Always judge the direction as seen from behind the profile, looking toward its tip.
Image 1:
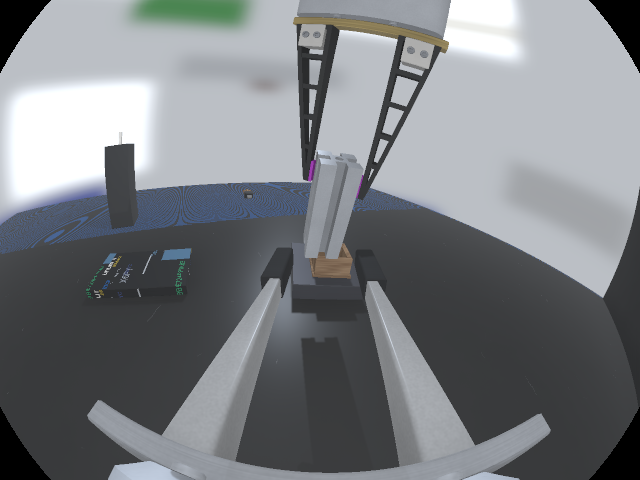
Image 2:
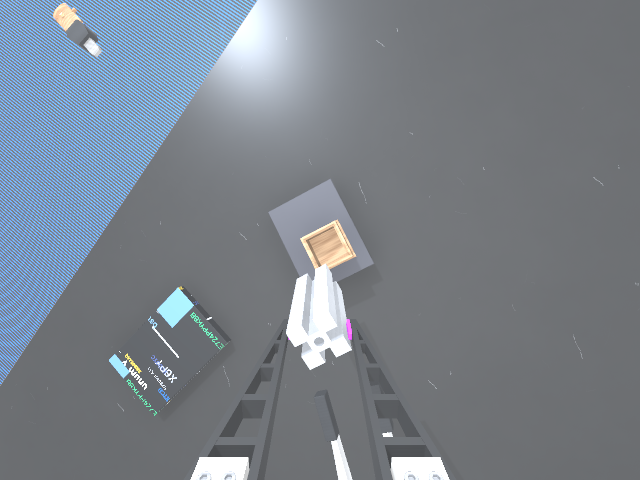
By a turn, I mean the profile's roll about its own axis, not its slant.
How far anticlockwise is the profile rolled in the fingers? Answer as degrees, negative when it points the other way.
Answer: 29.1
